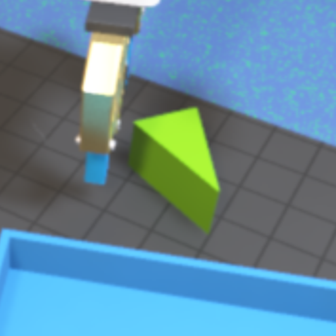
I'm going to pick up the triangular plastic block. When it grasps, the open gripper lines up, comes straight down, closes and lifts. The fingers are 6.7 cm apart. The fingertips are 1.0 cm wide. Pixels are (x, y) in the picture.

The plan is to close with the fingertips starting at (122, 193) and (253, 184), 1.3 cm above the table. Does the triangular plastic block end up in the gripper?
Yes
